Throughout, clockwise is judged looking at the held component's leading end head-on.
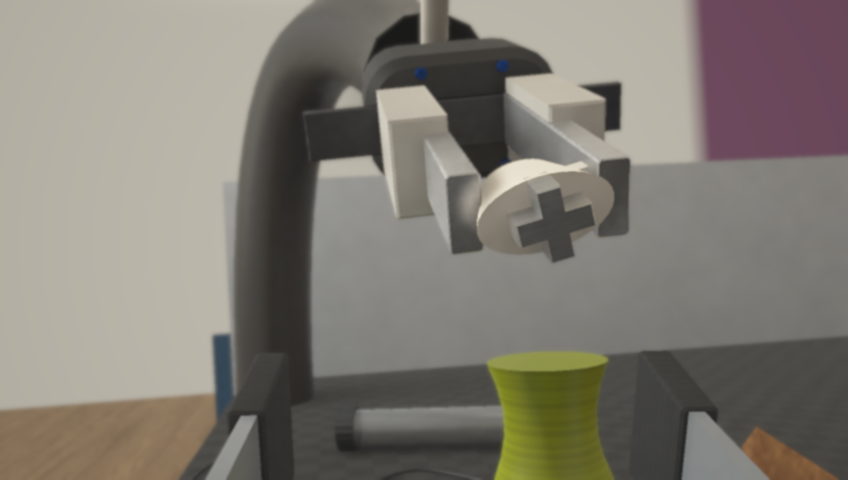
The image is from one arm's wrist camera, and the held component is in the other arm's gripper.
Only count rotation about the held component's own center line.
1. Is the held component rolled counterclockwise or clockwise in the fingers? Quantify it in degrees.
counterclockwise, 11.2°
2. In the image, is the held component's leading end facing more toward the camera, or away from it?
toward
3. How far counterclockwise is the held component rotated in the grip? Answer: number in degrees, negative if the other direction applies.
+11.2
